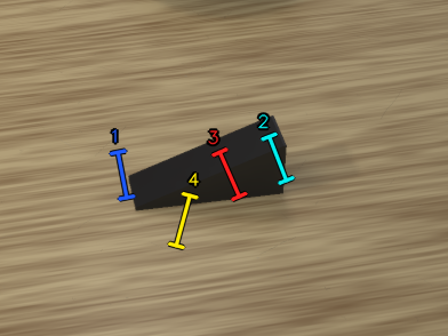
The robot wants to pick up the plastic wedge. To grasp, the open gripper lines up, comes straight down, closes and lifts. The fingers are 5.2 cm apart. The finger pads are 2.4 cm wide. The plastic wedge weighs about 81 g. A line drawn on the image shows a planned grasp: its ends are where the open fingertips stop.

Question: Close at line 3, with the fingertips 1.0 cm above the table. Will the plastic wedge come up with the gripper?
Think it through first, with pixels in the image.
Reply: Open fingertips: (219, 152) and (239, 196)
Way in: clear.
The fingers overlap it by 2.5 cm from their tips.
Width at the pads: 3.6 cm
Once gripped, the pads press on it head-on.
Weight: about 81 g
Center of mass: (226, 167), 0.2 cm horizontally from the middle of where it's gripped
The pads can hold that.
Answer: Yes
